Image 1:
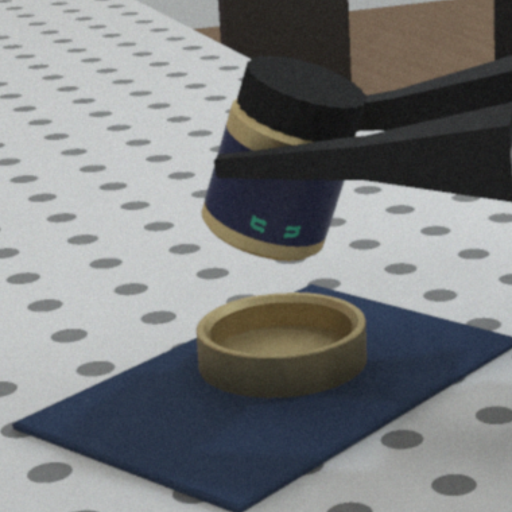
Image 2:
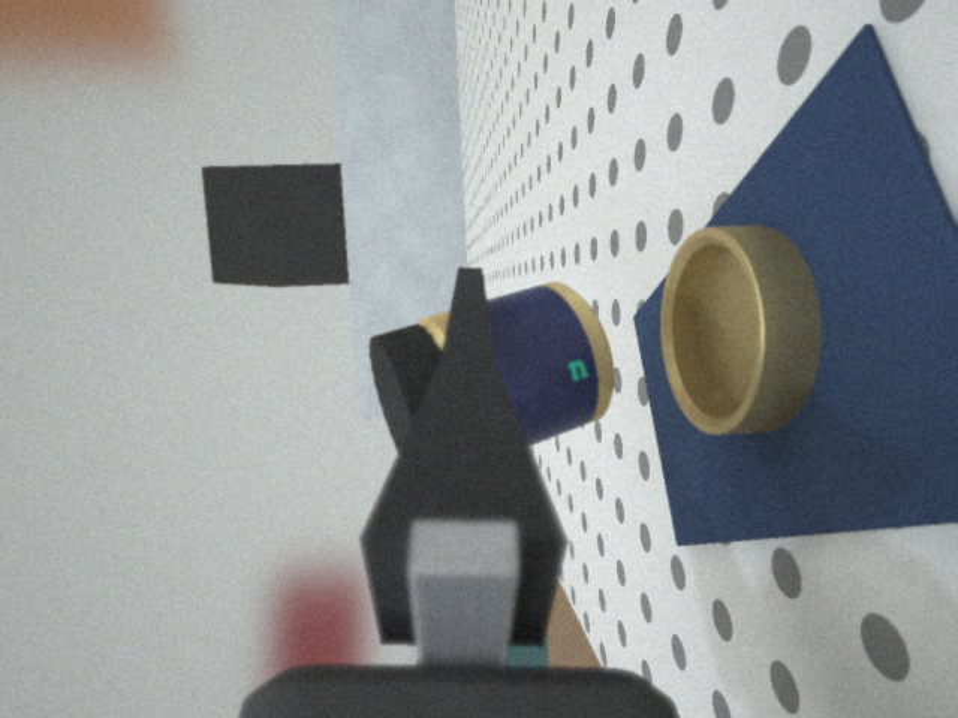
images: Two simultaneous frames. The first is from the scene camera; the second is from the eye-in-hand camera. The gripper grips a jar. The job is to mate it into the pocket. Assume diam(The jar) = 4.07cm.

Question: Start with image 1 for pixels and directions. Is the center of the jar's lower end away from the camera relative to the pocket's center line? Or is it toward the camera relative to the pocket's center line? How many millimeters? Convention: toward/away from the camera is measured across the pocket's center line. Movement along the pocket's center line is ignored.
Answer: Toward, 5.9 mm
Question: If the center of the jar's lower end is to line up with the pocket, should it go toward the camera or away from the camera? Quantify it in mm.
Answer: Away, 5.9 mm
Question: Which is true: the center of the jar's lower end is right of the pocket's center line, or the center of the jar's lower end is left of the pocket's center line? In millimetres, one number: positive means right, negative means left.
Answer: -4.7
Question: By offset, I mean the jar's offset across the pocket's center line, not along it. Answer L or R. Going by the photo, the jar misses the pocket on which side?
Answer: L
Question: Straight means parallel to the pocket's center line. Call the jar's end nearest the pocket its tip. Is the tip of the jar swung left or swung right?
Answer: It's swung left.
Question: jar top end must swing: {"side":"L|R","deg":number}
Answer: {"side":"L","deg":18}
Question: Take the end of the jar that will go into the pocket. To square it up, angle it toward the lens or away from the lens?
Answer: Toward the lens
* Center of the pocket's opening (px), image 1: [281, 323]
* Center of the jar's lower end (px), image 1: [261, 233]
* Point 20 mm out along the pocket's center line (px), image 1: [277, 267]
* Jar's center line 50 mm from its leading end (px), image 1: [304, 91]
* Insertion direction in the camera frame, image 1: [0.01, 0.94, 0.34]
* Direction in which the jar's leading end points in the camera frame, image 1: [-0.31, 0.87, 0.38]
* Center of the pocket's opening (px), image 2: [702, 332]
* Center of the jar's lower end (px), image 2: [574, 350]
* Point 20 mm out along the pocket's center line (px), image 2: [632, 335]
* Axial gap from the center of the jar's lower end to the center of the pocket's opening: 34.2 mm
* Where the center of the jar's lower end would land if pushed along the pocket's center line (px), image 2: [691, 343]
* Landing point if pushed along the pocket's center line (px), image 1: [267, 330]
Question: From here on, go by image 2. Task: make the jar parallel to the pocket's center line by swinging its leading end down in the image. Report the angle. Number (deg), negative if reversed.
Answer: +13
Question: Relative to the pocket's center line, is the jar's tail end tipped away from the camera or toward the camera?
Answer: Toward
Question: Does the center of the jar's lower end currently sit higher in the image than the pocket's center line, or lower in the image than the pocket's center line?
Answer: Lower
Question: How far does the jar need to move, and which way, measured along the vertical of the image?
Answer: 3.1 mm toward the top
